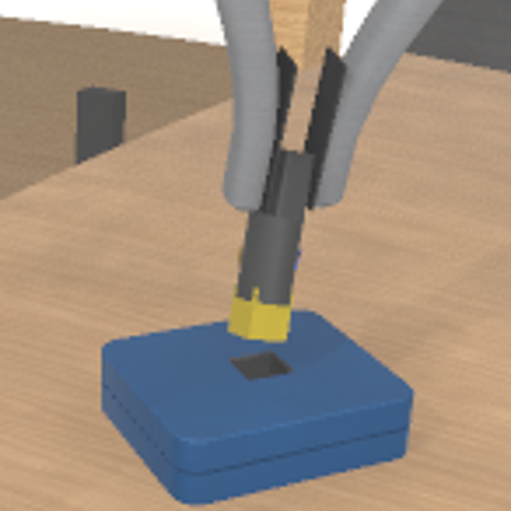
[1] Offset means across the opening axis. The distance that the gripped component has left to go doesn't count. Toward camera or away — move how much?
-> 6.8 mm away from the camera.
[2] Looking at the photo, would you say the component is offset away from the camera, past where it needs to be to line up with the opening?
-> No
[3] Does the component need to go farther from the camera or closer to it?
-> Farther from the camera, by 6.8 mm.
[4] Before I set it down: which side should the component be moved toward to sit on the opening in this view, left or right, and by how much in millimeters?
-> Right, 1.4 millimeters
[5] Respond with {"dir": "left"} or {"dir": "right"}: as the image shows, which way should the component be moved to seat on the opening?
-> {"dir": "right"}
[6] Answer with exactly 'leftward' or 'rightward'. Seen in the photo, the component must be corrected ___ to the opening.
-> rightward
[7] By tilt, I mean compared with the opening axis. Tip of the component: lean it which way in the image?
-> Right
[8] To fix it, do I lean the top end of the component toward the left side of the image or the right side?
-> Left side
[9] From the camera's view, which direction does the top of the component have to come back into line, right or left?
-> Left
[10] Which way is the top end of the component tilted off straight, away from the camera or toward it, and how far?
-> Away from the camera, 18 degrees
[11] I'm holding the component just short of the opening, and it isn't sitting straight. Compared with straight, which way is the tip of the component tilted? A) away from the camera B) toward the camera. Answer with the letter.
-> B
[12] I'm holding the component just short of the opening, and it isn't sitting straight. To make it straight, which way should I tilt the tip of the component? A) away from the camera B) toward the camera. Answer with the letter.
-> A
